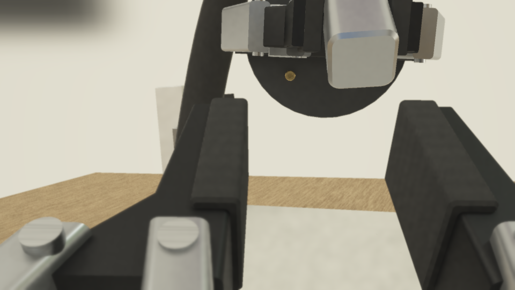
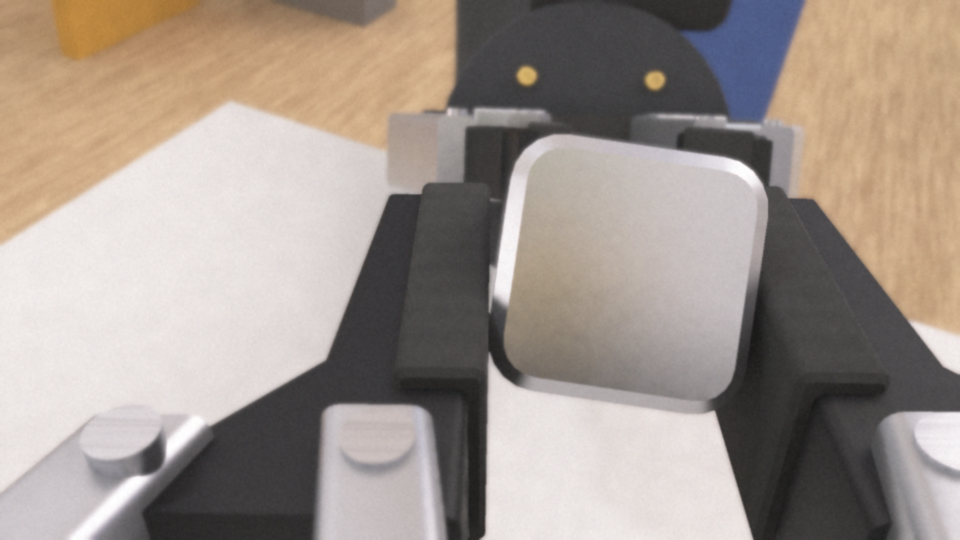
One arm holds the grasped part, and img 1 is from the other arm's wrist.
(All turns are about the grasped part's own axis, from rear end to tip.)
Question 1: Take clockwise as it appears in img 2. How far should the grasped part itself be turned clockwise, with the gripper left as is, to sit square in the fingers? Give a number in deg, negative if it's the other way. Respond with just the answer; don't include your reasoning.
-8

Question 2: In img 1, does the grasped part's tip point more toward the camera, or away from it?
Toward

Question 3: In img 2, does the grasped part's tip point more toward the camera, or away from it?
Away

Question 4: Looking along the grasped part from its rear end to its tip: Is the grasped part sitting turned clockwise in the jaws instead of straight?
Yes
